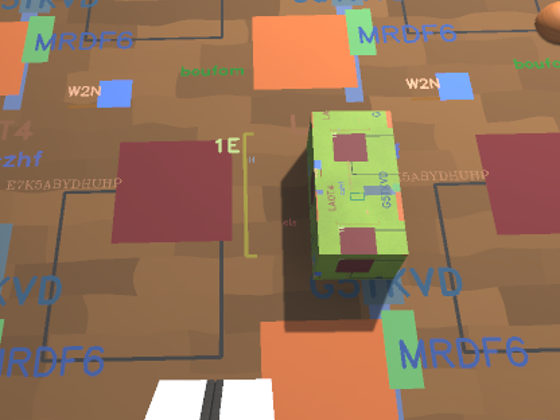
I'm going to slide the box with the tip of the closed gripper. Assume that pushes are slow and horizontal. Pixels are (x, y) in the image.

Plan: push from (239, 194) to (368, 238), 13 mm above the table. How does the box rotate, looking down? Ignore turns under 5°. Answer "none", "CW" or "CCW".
CCW
